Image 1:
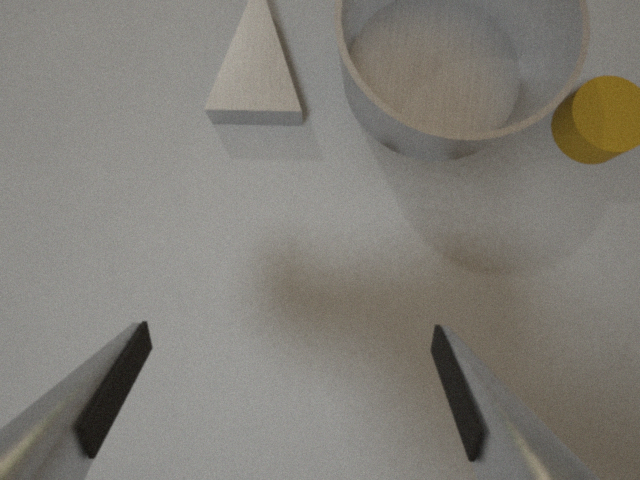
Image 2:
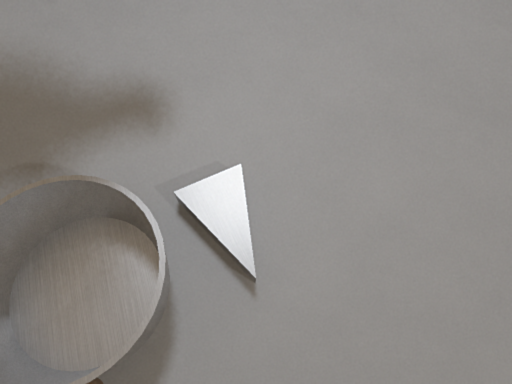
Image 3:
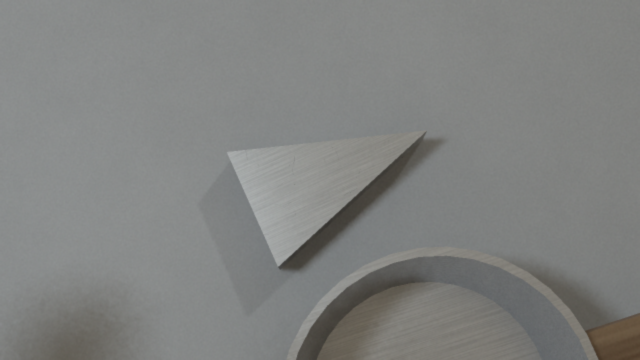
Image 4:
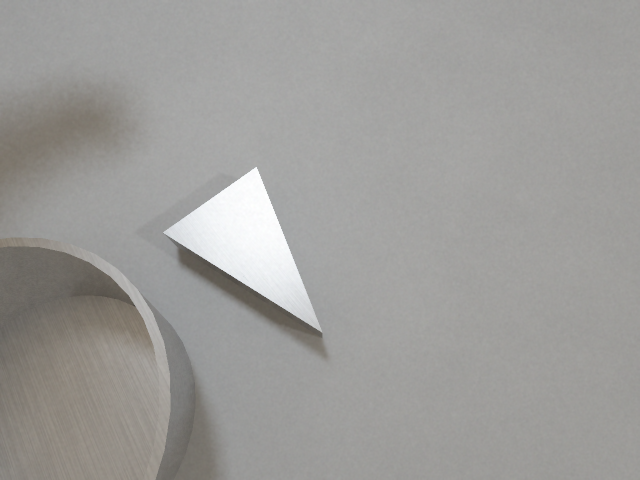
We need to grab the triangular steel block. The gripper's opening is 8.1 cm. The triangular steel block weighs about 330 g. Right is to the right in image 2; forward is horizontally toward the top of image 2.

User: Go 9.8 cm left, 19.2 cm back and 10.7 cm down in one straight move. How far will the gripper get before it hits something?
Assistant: About 15.3 cm
